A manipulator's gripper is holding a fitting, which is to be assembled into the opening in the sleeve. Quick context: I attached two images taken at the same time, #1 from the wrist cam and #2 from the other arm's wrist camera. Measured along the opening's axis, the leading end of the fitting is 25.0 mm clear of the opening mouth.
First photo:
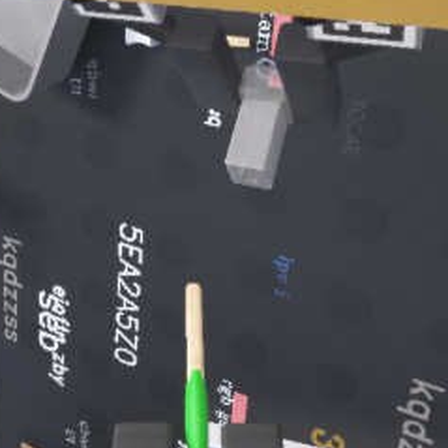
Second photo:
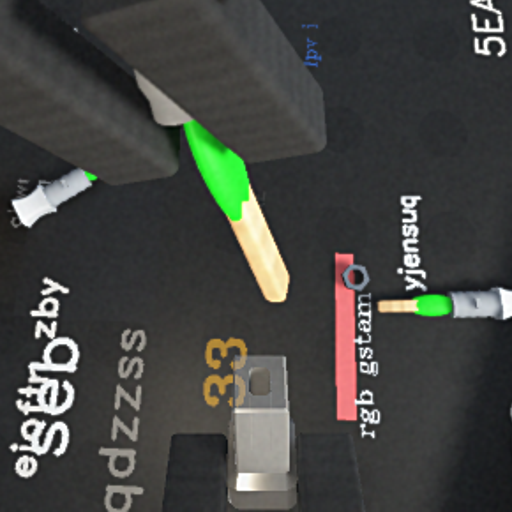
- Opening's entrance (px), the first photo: (248, 176)
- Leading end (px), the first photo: (193, 286)
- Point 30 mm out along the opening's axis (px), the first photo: (208, 327)
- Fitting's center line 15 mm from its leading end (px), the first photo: (195, 378)
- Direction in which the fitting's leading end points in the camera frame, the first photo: [0.01, -0.82, 0.57]
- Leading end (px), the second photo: (279, 290)
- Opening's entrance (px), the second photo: (259, 381)
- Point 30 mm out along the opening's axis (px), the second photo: (255, 226)
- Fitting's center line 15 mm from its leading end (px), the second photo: (237, 199)
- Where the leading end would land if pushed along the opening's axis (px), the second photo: (279, 419)
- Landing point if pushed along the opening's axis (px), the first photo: (229, 160)
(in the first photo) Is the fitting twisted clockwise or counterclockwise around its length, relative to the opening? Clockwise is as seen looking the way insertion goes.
Clockwise
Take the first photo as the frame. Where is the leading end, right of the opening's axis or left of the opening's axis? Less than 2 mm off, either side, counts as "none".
Left
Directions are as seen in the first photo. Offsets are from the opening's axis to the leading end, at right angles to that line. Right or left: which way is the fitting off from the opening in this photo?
It's off to the left.
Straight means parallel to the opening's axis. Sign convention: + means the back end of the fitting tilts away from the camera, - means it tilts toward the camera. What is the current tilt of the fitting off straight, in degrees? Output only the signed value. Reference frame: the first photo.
-5
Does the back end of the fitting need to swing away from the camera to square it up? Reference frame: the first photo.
Yes
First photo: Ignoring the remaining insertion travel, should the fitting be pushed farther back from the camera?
Yes.
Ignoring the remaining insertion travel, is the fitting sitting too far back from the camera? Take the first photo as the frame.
No.
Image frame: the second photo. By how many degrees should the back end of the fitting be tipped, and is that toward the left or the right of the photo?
18°, toward the right.
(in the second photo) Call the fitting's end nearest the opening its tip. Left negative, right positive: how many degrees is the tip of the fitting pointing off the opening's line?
18°
